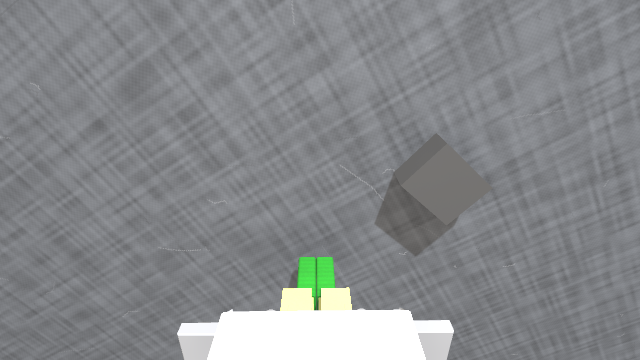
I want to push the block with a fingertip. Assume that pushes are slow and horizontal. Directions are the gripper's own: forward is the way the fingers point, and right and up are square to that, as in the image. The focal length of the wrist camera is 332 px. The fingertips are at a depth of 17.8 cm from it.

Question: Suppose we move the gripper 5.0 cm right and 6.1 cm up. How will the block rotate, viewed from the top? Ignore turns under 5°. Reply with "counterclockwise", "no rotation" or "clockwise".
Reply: clockwise
